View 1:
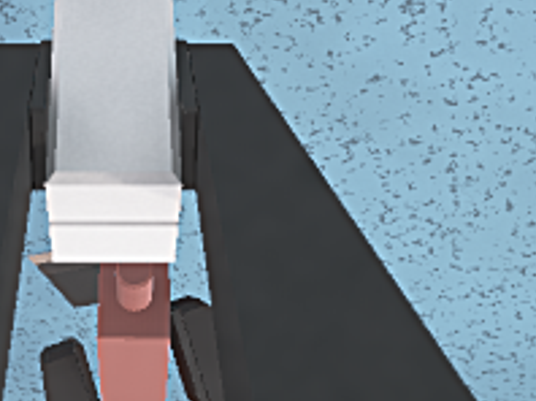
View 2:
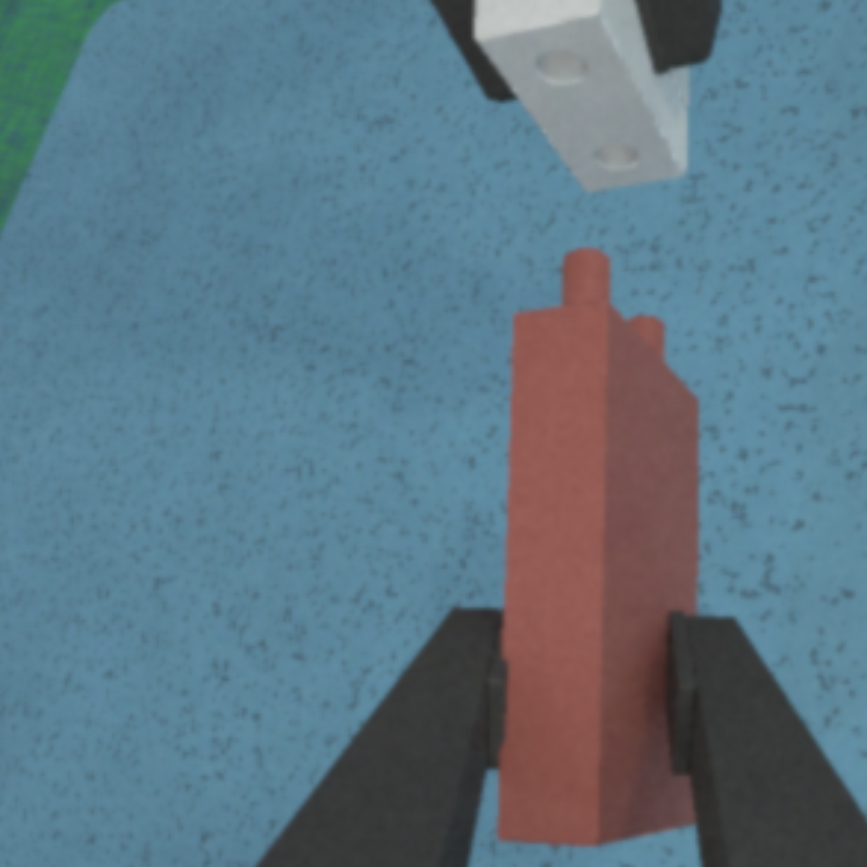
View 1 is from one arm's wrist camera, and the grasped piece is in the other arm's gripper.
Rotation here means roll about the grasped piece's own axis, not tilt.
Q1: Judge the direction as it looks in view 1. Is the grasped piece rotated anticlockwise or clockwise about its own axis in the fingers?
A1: Clockwise
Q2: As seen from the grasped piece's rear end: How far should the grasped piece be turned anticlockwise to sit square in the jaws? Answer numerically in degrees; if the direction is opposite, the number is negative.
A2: -23
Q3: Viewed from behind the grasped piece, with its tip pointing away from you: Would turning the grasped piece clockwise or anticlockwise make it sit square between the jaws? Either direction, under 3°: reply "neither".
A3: Clockwise
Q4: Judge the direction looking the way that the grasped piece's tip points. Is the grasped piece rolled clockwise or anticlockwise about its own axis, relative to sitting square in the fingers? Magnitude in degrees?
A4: 23° anticlockwise
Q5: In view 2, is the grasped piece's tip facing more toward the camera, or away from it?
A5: Away
